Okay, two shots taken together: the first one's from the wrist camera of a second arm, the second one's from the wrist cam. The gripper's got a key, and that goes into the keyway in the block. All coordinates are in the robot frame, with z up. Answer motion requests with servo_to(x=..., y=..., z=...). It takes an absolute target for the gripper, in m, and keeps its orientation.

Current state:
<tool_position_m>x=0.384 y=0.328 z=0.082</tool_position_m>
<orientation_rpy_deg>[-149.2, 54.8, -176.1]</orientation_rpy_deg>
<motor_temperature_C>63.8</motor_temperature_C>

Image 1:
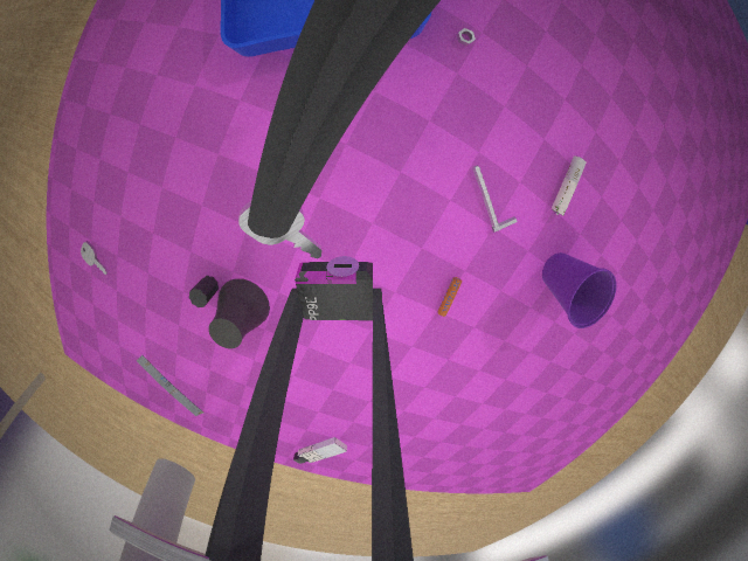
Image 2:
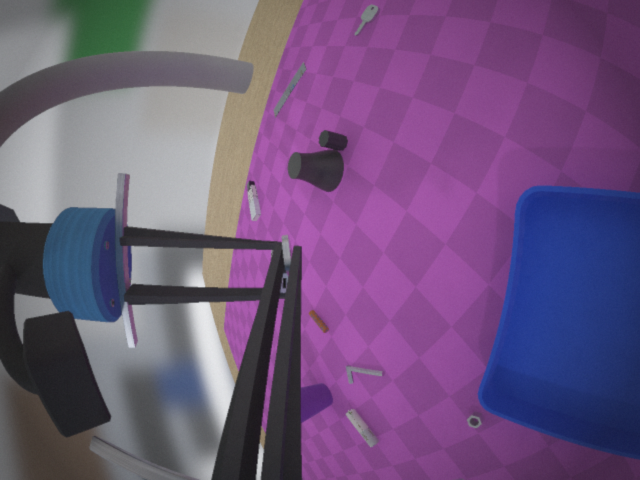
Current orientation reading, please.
[-149.2, 54.8, -176.1]

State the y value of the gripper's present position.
0.328 m
